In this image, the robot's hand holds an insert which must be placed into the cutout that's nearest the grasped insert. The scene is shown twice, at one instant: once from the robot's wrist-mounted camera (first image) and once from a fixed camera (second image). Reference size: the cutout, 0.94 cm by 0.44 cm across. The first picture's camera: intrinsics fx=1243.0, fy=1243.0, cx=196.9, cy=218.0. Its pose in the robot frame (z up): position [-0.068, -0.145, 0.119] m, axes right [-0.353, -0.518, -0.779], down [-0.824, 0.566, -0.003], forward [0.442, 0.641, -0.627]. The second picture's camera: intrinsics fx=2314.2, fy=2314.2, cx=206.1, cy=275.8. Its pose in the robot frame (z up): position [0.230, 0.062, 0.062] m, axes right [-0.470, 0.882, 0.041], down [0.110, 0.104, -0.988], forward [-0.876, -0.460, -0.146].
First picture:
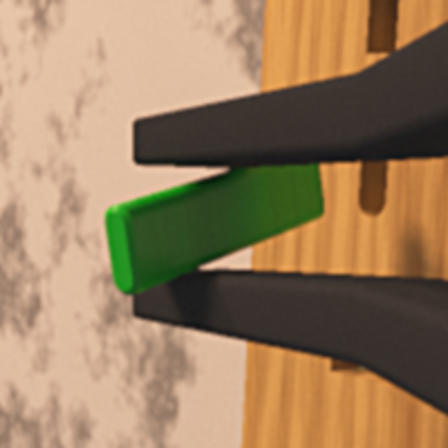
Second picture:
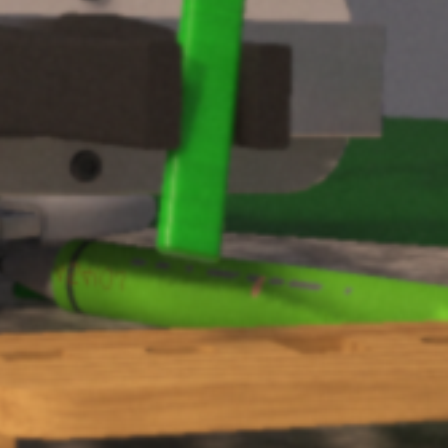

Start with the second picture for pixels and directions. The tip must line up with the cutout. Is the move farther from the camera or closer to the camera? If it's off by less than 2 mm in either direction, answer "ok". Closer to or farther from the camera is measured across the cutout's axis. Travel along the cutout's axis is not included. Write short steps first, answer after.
The second picture: tip at [188, 256], cutout at [182, 350]
The first picture: tip at [311, 182], cutout at [373, 177]
Let g be the gap along the axis, d the offset away from the second picture's camera, and s the offset to the right in the second picture
s ≈ 0.3 mm
In the second picture it looks 11.1 mm out along the axis: 0.98 g + 0.18 d = 11.1
In the first picture it looks 6.7 mm out along the axis: 0.68 g - 0.66 d + 0.3 s = 6.7
Solving: g = 11.1 mm, d = 1.4 mm
Answer: ok

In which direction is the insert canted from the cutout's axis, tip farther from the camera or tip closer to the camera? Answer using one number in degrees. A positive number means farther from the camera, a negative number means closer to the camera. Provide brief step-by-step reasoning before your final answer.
If it were straight, the insert would be seen about 82° from end-on
It's seen about 101° from end-on
Its back end leans 101 - 82 = 19° farther from the camera, so its tip points closer to the camera
Answer: -19
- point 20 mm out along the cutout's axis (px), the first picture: [243, 172]
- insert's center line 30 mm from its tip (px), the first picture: [146, 241]
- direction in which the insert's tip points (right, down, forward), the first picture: [0.57, -0.20, 0.80]
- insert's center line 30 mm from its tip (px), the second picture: [212, 14]
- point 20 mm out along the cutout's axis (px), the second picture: [188, 182]
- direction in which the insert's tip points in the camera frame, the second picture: [-0.10, 0.98, -0.18]
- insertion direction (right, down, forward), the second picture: [-0.04, 0.99, 0.15]
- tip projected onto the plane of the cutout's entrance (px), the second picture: [184, 348]
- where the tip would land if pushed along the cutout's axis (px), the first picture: [380, 184]
